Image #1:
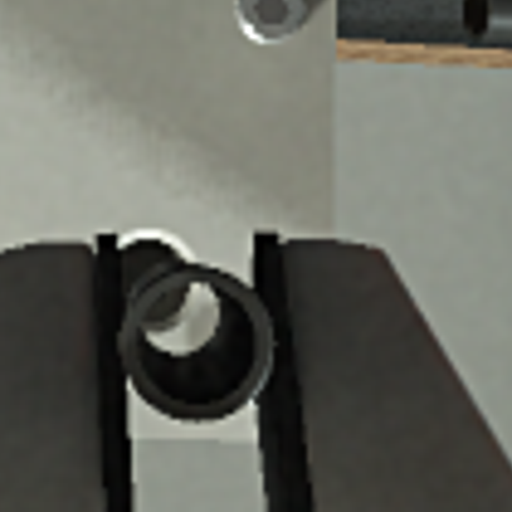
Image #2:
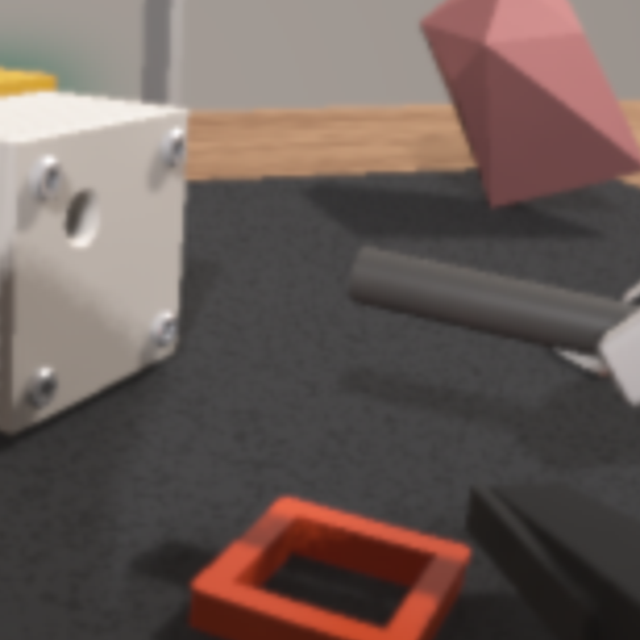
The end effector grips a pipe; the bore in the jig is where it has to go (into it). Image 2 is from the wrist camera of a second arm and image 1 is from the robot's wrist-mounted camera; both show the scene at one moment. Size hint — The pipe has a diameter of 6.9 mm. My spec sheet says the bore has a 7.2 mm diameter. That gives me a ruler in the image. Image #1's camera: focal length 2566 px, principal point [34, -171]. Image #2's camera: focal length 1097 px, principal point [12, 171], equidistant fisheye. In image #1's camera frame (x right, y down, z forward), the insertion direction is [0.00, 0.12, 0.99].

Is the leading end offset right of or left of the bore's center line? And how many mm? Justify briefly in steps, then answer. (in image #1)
Leading end at [178, 312], bore at [148, 281]
Gap along the axis ≈ 42.6 mm
Pushed straight in, it lands at [149, 280]
Its miss has a component of 0.9 px right
Scale that way ≈ 12.0 px/mm
Offset = 0.9 / 12.0 = 0.1 mm
Answer: right, 0.1 mm
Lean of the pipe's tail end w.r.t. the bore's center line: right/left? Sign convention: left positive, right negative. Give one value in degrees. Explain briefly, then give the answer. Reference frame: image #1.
Leading end at [178, 312]
50 mm back along its center line: [193, 338]
If it were straight, that would be at [239, 377]
The difference has a component of 44.7 px left
At about 21.0 px/mm, that's 44.7 / 21.0 = 2.1 mm
Its tail end leans asin(2.1 / 50) = 2° that way, so its leading end points right
Answer: +2
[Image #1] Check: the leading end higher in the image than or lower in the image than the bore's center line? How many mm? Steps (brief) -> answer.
Leading end at [178, 312], bore at [148, 281]
Gap along the axis ≈ 42.6 mm
Pushed straight in, it lands at [149, 280]
Its miss has a component of 0.8 px up in the image
Scale that way ≈ 12.17 px/mm
Offset = 0.8 / 12.17 = 0.1 mm
Answer: higher, 0.1 mm
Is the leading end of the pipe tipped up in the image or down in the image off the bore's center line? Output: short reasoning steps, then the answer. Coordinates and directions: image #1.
Leading end at [178, 312]
50 mm back along its center line: [193, 338]
If it were straight, that would be at [239, 377]
The difference has a component of 38.8 px up in the image
At about 21.38 px/mm, that's 38.8 / 21.38 = 1.8 mm
Its tail end leans asin(1.8 / 50) = 2° that way, so its leading end points down in the image
Answer: down
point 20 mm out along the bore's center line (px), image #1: [160, 294]
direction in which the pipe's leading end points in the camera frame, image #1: [0.04, 0.16, 0.99]
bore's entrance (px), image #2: [83, 217]
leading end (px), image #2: [359, 274]
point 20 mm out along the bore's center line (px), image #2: [204, 242]
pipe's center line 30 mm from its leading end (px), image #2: [593, 326]
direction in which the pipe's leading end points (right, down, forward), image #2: [-0.80, -0.17, 0.58]
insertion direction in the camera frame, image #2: [-0.77, -0.14, 0.62]
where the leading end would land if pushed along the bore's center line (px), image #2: [83, 218]
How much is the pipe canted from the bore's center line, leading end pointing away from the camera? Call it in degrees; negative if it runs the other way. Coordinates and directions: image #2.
-3
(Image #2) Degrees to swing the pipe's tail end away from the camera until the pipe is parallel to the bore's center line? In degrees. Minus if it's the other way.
-3
